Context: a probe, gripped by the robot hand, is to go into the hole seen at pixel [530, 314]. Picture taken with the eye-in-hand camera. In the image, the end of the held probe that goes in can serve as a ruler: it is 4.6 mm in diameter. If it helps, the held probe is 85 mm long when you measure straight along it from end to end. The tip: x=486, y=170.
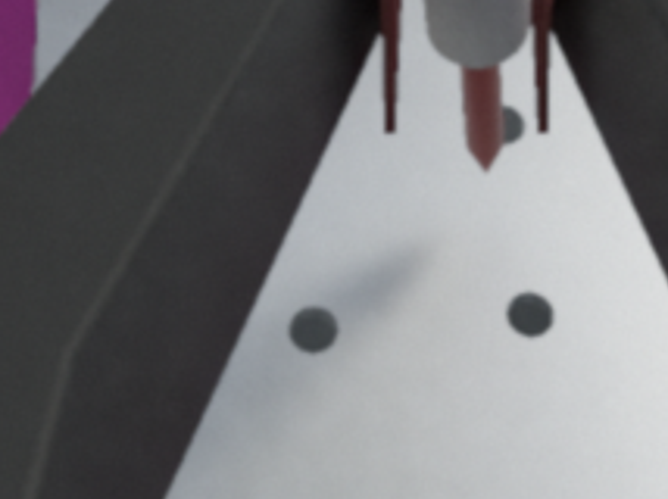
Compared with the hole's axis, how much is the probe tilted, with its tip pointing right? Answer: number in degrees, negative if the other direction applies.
+6.8

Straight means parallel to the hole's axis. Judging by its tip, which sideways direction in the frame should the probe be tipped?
Left

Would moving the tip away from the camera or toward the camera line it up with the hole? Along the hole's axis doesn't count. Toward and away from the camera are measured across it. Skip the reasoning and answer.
toward

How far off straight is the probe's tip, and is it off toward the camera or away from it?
2.2°, away from the camera

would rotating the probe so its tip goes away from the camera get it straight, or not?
no
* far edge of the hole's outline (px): x=534, y=292
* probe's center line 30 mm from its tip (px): x=478, y=32

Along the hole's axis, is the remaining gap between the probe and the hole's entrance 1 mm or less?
no
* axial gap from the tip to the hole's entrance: 9.3 mm
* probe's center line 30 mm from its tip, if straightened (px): x=512, y=29
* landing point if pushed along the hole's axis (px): x=479, y=208
